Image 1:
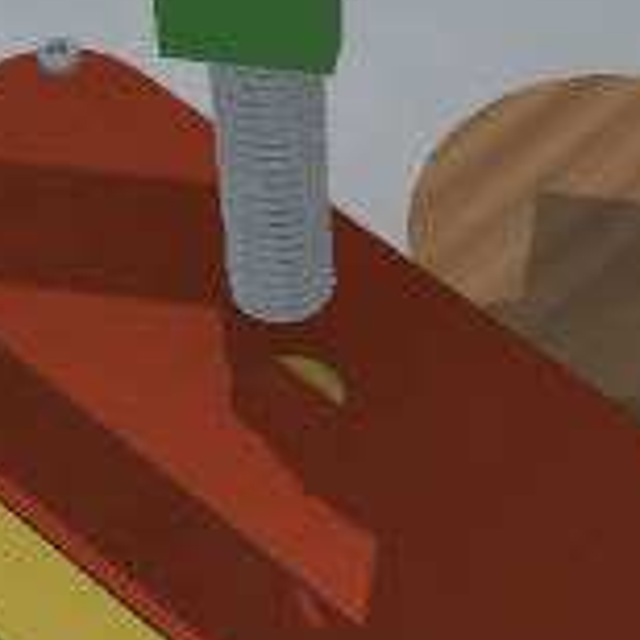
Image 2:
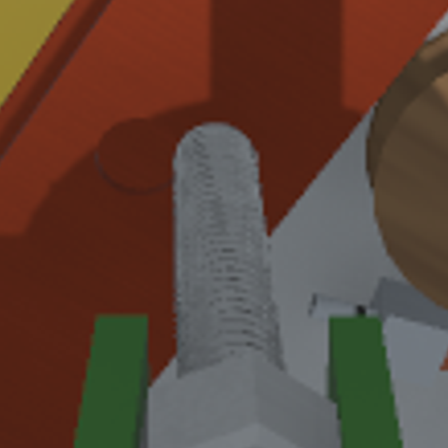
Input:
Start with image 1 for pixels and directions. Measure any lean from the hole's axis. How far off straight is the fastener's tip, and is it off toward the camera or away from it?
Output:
3°, toward the camera

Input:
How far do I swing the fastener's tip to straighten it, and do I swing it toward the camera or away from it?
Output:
3°, away from the camera

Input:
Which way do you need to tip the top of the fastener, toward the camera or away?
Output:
toward

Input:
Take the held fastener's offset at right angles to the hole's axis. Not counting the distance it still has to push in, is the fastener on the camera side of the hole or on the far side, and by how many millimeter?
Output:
On the far side, 11.4 mm.
